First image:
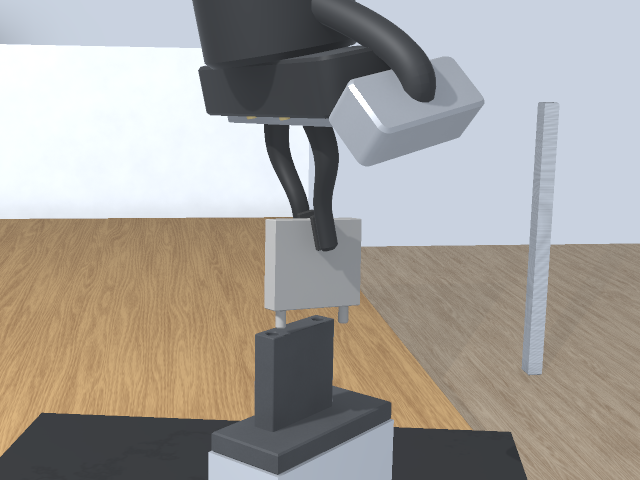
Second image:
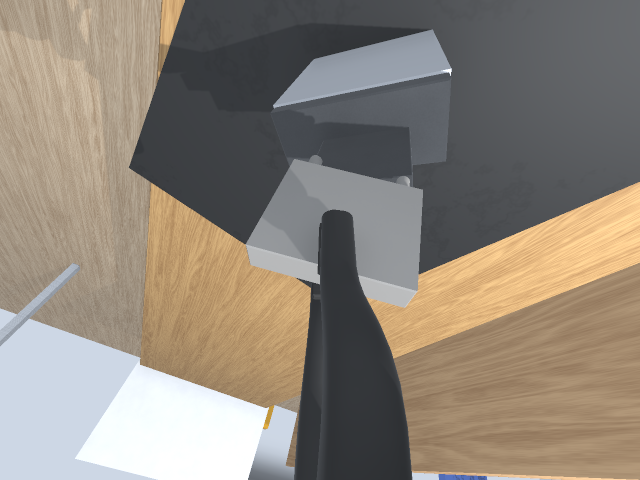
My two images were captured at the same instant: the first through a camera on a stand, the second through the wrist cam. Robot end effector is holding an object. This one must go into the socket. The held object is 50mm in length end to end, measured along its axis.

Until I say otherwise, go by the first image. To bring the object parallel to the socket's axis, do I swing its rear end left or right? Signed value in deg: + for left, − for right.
0
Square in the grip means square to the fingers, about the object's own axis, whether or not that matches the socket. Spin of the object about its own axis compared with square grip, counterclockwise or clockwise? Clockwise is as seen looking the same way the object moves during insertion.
Counterclockwise
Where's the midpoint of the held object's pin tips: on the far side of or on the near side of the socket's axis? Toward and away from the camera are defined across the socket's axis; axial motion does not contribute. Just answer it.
Near side
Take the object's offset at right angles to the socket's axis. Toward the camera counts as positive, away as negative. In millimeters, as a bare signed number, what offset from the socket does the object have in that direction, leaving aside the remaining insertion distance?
10.9
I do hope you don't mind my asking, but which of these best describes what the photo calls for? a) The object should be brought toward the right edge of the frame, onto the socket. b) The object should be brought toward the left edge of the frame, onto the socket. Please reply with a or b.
b
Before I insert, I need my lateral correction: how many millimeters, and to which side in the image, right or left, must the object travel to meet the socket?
7.9 mm, left
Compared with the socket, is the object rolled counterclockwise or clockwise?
Clockwise
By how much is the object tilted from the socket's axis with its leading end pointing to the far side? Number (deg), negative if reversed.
-6
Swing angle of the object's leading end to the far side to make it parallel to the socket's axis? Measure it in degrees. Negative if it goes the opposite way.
6
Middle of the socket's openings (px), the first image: (295, 326)
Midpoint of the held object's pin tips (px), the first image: (312, 325)
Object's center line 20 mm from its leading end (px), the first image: (313, 283)
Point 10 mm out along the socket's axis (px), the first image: (296, 305)
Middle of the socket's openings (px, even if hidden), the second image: (356, 193)
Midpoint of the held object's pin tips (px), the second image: (359, 169)
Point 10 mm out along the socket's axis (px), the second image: (354, 207)
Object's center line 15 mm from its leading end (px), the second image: (351, 195)
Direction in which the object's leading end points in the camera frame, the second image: [0.25, -0.75, 0.61]
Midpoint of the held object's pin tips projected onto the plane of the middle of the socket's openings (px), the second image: (360, 165)
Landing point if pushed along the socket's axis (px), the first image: (312, 332)
